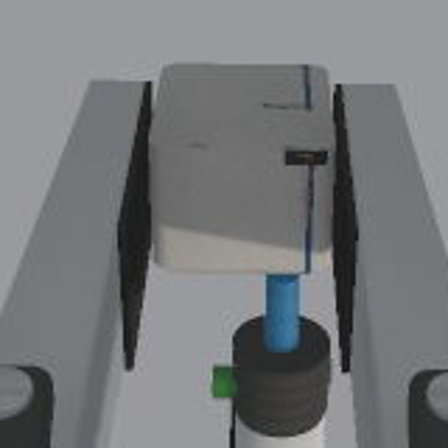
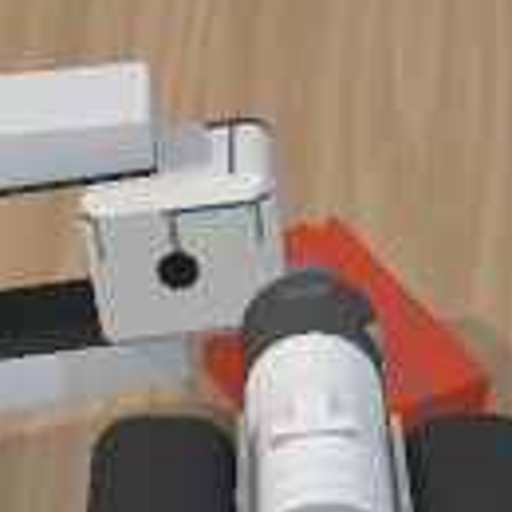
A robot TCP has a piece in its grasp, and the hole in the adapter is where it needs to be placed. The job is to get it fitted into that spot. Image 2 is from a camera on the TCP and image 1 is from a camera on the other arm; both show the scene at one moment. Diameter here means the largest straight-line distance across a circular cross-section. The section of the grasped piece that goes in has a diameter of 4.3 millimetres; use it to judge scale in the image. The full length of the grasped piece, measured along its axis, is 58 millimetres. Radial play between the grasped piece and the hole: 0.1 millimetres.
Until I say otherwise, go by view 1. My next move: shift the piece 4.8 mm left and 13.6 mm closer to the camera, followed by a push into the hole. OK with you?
Yes. It's already straight, so go ahead.
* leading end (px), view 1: (283,274)
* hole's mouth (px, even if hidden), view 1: (243,235)
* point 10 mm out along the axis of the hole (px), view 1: (242,309)
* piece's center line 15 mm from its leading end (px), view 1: (280,369)
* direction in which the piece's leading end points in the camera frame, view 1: [0.02, -0.89, -0.45]
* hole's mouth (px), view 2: (178,271)
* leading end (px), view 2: (305,279)
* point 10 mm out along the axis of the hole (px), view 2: (176,317)
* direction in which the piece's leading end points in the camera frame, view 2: [-0.01, -0.60, 0.80]
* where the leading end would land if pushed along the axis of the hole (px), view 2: (300,214)
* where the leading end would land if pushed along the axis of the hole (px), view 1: (285,175)
